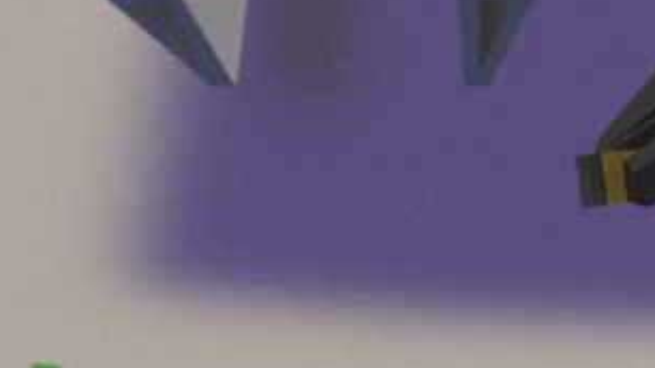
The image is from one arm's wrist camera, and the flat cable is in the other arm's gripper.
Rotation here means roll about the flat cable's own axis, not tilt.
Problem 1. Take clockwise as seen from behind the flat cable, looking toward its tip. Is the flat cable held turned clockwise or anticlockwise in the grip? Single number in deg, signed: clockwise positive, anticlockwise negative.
28
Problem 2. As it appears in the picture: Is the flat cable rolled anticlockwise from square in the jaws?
Yes
